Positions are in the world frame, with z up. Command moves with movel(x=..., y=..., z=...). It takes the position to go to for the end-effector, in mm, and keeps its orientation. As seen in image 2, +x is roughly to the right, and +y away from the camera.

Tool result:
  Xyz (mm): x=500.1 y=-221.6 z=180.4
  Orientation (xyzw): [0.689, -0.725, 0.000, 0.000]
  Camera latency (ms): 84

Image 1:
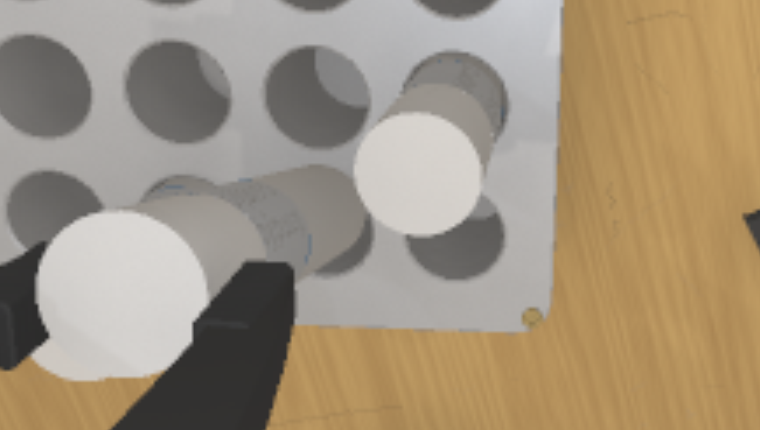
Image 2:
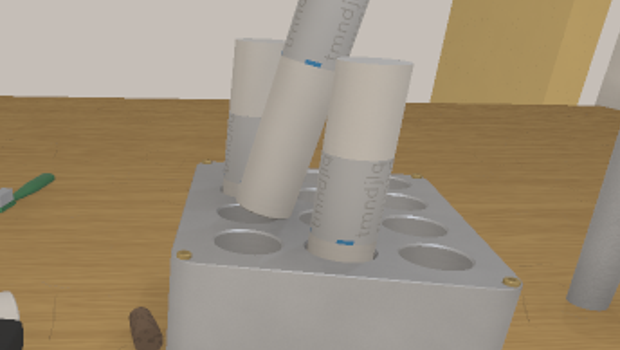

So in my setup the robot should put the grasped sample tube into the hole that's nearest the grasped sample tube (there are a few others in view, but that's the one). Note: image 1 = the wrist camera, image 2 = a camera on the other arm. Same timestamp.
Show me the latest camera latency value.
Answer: 84 ms

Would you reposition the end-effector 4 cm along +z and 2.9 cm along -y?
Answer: movel(x=500.1, y=-250.6, z=220.4)
